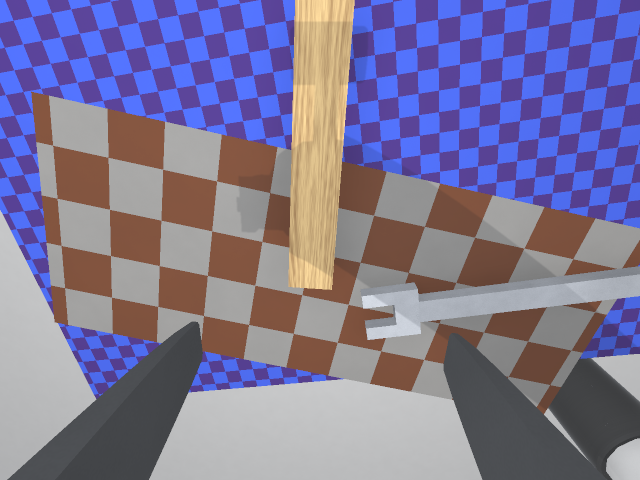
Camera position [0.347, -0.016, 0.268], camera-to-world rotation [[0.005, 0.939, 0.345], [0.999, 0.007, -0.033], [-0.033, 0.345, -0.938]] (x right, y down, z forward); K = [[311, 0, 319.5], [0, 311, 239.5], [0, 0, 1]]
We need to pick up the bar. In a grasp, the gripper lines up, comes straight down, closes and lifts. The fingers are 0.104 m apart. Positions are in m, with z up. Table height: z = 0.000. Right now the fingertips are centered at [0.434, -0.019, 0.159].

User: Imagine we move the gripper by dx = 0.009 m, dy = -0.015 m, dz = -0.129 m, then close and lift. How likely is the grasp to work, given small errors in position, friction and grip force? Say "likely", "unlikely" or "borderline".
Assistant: borderline

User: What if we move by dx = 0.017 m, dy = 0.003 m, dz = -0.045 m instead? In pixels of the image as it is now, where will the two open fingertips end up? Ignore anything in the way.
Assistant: [241, 314] and [421, 321]

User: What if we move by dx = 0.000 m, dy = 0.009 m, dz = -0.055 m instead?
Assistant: [252, 279] and [429, 287]

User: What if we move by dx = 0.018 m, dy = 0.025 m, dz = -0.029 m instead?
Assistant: [273, 332] and [470, 341]

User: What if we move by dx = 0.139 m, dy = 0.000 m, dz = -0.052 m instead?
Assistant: [254, 449] and [395, 456]

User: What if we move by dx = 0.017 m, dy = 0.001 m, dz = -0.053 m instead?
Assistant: [241, 306] and [413, 313]

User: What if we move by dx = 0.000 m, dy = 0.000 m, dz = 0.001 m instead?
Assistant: [200, 340] and [446, 351]

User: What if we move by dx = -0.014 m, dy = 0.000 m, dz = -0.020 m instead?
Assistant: [213, 288] and [435, 297]

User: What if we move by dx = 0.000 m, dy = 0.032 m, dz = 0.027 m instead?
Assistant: [261, 392] and [570, 407]
